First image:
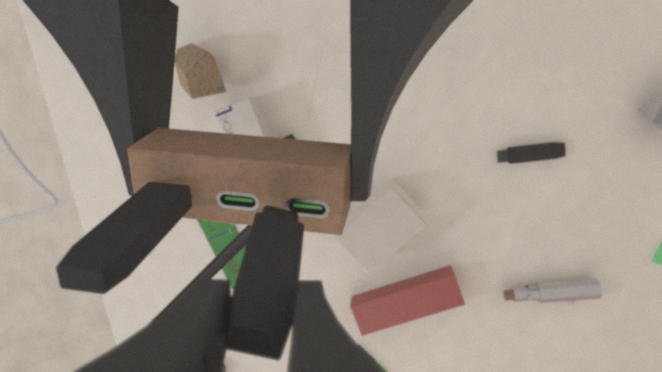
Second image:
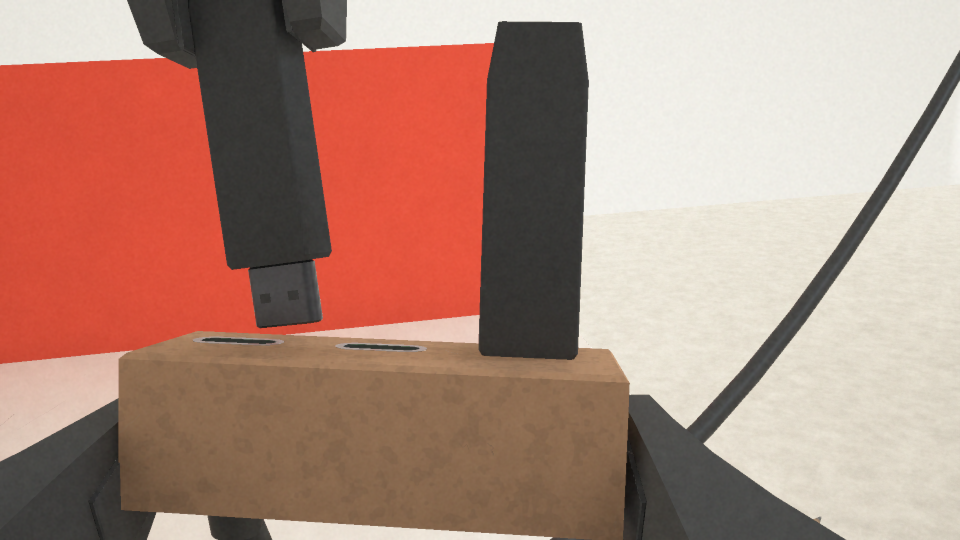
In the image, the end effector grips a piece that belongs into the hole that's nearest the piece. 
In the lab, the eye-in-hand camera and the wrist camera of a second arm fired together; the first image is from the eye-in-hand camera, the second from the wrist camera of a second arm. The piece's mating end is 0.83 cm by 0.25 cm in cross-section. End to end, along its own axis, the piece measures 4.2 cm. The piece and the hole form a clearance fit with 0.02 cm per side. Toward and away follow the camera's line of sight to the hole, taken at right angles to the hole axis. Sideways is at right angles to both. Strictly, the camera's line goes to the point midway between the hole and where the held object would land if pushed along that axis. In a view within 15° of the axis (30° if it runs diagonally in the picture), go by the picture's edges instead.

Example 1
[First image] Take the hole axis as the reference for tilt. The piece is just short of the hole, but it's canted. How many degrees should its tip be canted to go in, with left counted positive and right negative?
-9°
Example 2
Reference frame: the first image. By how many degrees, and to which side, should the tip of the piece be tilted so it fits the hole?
9° to the right
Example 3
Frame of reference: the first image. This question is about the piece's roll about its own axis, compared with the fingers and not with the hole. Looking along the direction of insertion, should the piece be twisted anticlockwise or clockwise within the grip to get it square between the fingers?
anticlockwise
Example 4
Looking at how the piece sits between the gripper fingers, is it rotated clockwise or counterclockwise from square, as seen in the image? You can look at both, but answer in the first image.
Clockwise
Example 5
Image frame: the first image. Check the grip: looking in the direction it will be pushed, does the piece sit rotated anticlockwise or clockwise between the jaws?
It sits rotated clockwise between the jaws.
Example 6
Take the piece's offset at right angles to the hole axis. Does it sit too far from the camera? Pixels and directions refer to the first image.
Yes.
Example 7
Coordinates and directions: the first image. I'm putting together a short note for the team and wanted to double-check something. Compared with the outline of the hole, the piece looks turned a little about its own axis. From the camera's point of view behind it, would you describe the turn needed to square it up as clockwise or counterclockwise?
Counterclockwise
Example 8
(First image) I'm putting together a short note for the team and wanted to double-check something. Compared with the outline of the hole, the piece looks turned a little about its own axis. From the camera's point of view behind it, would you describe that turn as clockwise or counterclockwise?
Clockwise
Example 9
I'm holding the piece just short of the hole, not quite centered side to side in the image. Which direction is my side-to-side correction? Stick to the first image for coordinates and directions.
Rightward.
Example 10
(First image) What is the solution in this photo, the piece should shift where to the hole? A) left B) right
B
